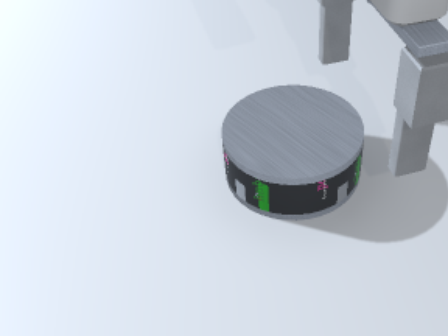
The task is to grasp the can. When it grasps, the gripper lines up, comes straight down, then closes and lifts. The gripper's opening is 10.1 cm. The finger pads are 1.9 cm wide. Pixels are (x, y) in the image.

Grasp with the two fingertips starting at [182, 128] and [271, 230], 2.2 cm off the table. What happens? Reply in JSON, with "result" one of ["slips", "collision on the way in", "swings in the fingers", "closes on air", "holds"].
{"result": "slips"}
